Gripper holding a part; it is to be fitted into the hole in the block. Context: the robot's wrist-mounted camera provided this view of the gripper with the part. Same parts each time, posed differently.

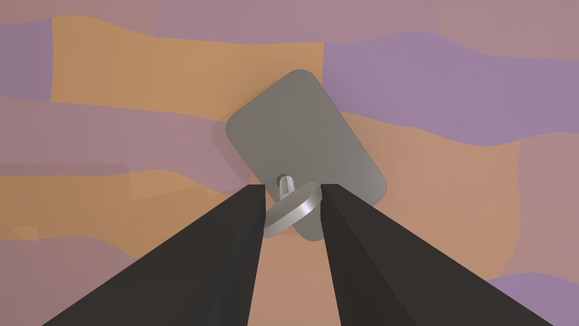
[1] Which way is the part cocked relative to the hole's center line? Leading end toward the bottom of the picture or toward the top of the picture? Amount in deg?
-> up, 2.4°
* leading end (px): (286, 182)
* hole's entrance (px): (283, 181)

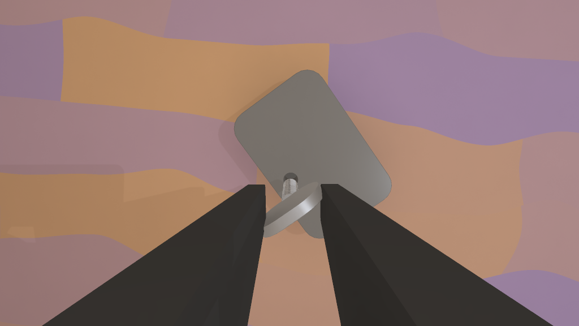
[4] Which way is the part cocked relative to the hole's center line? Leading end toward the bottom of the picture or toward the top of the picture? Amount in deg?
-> 0.0°
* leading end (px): (290, 185)
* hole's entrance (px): (290, 179)

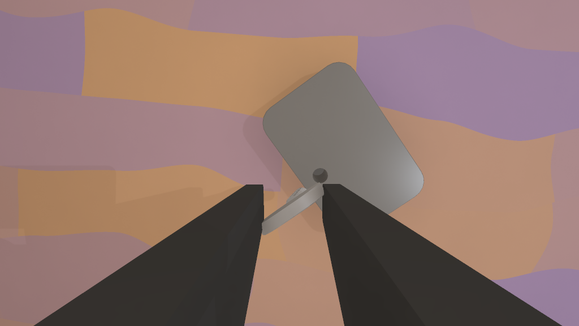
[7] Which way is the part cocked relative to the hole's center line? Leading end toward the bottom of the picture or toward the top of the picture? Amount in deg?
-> down, 6.9°
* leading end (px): (302, 194)
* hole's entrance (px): (320, 175)

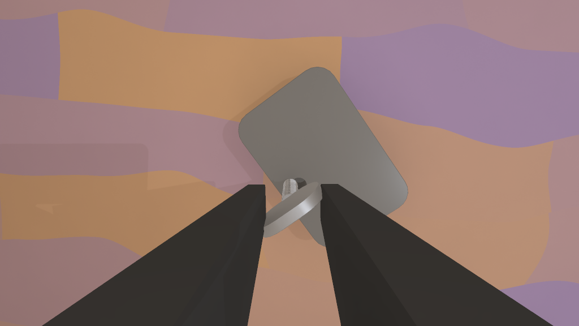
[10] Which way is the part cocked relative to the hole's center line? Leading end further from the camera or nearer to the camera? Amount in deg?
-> further, 2.3°
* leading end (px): (290, 185)
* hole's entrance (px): (298, 185)

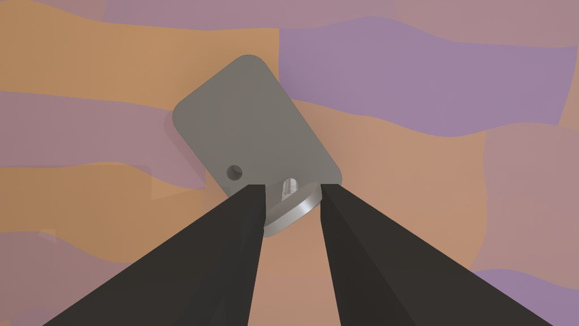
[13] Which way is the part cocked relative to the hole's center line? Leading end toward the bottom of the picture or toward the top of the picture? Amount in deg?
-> up, 0.3°
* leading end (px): (290, 185)
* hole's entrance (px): (234, 172)

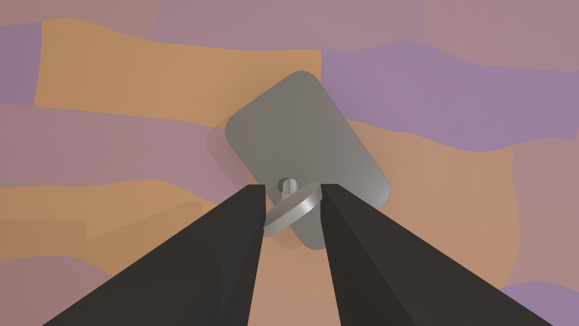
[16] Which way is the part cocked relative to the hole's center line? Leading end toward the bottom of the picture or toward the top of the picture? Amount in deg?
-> up, 6.7°
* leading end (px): (290, 185)
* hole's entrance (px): (285, 185)

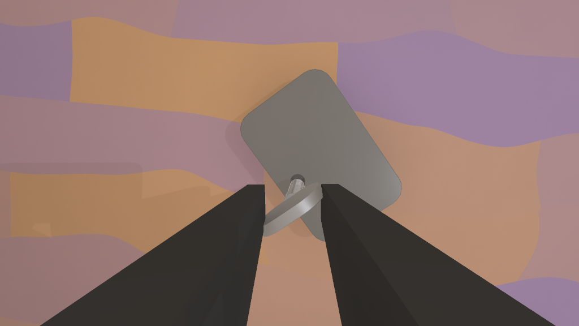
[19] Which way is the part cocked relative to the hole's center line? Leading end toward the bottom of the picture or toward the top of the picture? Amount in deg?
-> down, 0.1°
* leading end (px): (297, 185)
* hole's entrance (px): (297, 181)

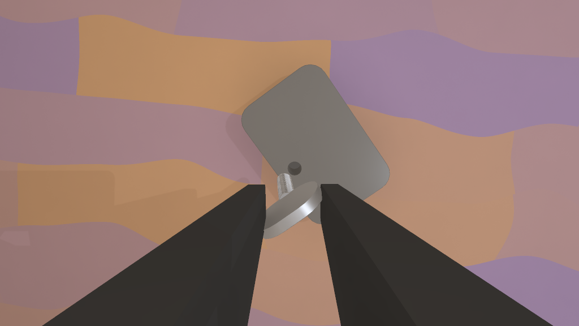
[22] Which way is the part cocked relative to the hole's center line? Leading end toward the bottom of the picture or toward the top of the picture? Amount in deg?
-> up, 4.5°
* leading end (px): (284, 179)
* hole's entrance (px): (294, 168)
